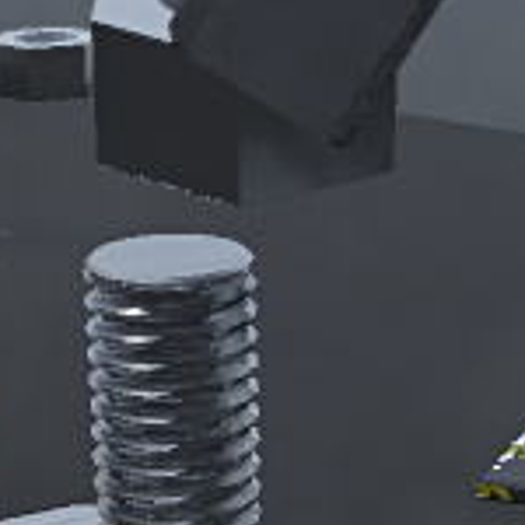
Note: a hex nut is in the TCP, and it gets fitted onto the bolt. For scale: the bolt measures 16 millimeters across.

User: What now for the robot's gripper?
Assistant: Tilt the hex nut's tail end 14° to the far side, pivoting on its leading end. Shift the hex nut 7.5 mm left. Then push it straight on.
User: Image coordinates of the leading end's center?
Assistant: (248, 130)
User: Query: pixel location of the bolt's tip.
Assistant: (169, 255)
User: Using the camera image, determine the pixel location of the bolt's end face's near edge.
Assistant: (168, 277)
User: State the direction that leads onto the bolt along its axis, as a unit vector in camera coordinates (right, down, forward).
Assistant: [0.03, 0.93, 0.37]
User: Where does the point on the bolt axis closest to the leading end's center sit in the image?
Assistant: (164, 131)
